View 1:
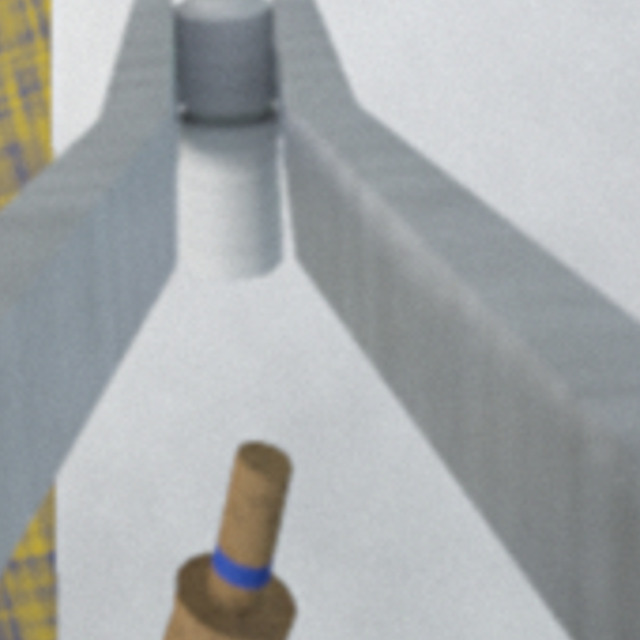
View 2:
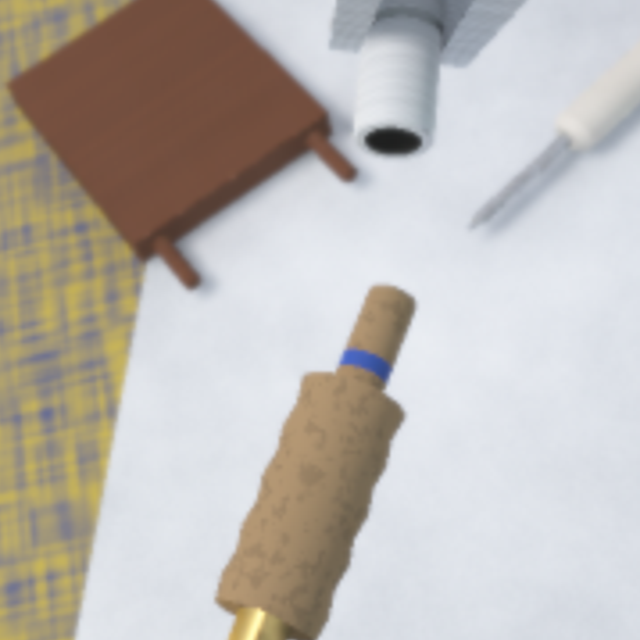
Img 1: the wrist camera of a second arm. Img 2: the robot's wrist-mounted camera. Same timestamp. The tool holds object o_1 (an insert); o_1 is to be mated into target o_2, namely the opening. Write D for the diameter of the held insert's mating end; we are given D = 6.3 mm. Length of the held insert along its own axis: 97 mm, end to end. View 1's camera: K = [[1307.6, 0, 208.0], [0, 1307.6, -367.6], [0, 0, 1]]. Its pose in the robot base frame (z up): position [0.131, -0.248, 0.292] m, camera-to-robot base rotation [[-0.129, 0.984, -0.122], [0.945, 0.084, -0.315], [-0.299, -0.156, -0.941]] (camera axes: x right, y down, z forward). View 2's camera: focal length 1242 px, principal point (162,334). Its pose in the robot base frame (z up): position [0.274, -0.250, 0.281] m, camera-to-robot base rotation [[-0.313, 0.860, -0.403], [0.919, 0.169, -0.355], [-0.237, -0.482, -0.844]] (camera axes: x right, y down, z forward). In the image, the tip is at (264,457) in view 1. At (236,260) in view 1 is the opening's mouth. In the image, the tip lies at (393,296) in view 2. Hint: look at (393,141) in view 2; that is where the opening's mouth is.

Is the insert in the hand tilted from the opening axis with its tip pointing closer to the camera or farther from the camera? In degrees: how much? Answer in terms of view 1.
farther, 1°
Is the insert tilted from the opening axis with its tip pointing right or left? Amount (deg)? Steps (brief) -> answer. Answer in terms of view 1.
Tip at (264,457)
10 mm back along its center line: (244,553)
If it were straight, that would be at (269,554)
The difference has a component of 25.1 px left
At about 9.52 px/mm, that's 25.1 / 9.52 = 2.6 mm
Its back end leans asin(2.6 / 10) = 15° that way, so its tip points right
Answer: right, 15°
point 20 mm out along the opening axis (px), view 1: (246,453)
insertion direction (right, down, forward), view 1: [-0.05, -1.00, 0.03]
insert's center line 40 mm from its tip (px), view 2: (274,597)
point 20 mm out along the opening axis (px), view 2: (379,285)
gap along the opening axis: 20.9 mm
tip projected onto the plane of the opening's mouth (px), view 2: (406,146)
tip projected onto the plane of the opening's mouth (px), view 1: (254,256)
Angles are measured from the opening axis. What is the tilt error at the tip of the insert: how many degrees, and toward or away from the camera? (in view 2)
3° away from the camera
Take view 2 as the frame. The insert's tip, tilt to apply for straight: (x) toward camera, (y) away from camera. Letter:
x
